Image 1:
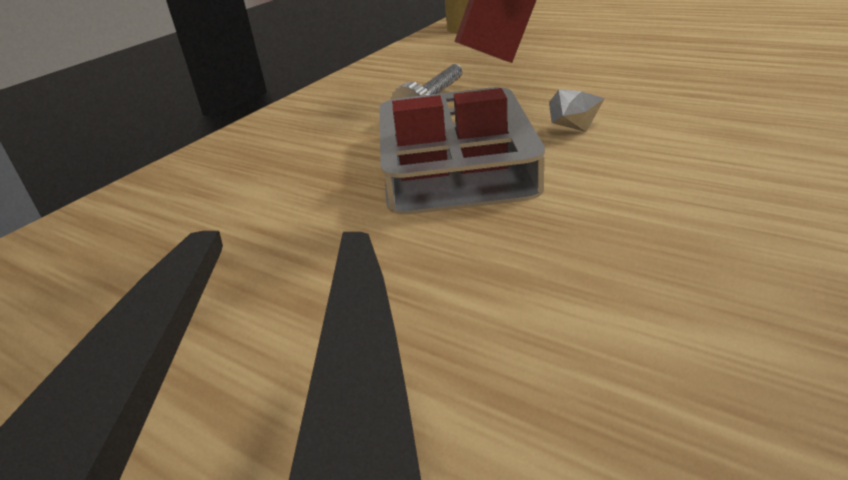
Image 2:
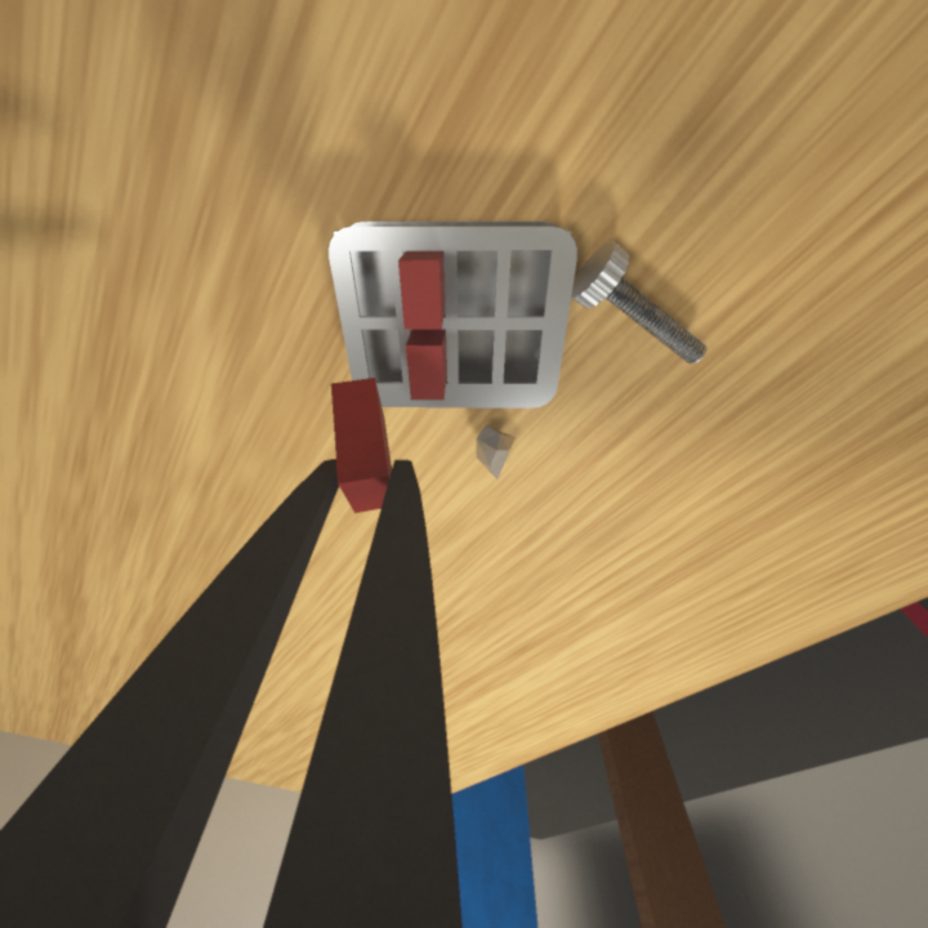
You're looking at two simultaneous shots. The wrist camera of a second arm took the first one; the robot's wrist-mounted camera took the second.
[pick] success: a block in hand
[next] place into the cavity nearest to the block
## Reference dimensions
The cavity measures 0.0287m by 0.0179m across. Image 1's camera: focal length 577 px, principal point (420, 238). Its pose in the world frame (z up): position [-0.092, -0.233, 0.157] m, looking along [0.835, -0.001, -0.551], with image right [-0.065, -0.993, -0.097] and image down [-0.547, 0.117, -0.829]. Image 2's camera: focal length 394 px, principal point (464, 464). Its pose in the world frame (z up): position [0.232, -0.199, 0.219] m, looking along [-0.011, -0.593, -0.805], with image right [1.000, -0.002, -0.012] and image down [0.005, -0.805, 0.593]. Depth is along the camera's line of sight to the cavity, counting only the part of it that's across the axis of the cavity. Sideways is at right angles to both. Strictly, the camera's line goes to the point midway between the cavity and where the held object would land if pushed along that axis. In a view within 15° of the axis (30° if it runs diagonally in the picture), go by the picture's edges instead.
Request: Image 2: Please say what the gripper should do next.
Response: Tilt the block's back end 24° left and 17° to the near side, pivoting on its tip. Move the block 0.8 mm right and 0.7 mm to the far side. Then push it straight in.
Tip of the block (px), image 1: (482, 52)
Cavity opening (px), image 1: (488, 147)
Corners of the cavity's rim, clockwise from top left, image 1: (459, 143), (511, 137), (518, 151), (463, 158)
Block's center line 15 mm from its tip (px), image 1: (494, 21)
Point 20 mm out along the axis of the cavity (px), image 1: (486, 112)
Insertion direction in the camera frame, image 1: [0.10, 0.83, 0.55]
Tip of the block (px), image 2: (359, 402)
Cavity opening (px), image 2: (383, 357)
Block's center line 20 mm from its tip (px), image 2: (364, 443)
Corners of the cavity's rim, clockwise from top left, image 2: (361, 329), (397, 329), (403, 383), (369, 383)
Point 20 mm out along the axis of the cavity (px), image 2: (375, 373)
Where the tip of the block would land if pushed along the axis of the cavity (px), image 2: (382, 355)
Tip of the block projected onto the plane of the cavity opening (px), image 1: (486, 148)
